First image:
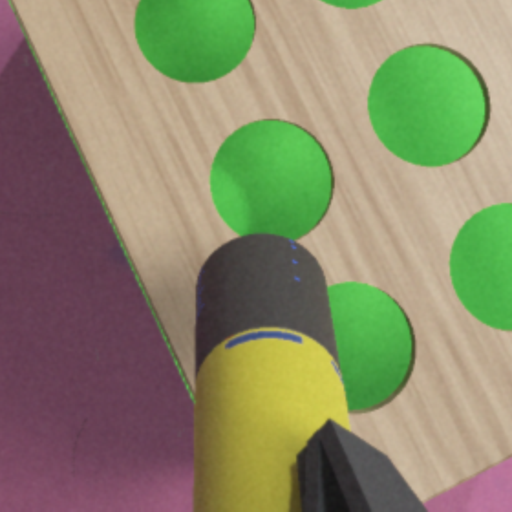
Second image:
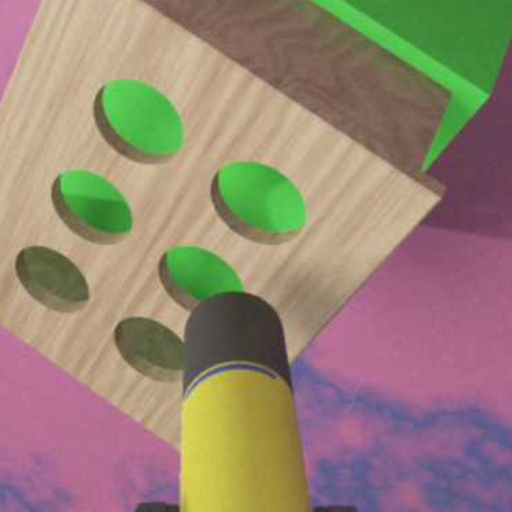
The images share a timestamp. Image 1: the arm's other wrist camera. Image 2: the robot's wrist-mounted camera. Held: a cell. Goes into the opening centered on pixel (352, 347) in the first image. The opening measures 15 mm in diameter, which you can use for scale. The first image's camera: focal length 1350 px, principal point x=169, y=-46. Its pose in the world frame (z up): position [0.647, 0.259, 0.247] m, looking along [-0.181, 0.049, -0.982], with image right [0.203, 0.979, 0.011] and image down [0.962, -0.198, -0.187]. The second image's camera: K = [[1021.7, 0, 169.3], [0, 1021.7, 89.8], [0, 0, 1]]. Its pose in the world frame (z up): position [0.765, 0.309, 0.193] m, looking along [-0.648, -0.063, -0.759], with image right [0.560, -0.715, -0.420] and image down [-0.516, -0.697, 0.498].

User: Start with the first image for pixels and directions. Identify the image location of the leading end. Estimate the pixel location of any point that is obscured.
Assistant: x=261, y=289
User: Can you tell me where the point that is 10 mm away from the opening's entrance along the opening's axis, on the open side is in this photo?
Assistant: x=365, y=356
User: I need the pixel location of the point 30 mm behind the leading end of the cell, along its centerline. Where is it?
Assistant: x=274, y=472
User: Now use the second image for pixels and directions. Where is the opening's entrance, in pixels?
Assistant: x=257, y=203
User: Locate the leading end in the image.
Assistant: x=233, y=334
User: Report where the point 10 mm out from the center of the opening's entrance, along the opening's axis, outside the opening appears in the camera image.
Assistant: x=232, y=245
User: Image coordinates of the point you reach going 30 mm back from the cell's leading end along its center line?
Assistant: x=242, y=470
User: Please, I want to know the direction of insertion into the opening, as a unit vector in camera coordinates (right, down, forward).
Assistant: [0.42, -0.50, 0.76]
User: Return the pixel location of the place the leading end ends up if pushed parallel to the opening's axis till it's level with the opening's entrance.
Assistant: x=265, y=276
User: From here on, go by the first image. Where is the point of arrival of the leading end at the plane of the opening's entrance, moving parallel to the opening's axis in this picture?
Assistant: x=252, y=283
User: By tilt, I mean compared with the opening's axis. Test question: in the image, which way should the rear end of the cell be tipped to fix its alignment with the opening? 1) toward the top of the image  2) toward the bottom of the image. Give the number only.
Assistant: 1
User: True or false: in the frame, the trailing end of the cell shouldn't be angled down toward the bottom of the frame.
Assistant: True
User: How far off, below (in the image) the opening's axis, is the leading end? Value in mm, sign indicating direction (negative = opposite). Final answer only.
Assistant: -7.3
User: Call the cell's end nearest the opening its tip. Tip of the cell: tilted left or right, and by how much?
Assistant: Right by 2.0°
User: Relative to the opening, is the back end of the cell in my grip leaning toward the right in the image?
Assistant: No
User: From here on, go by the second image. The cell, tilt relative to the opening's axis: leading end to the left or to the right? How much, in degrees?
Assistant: left, 15.6°
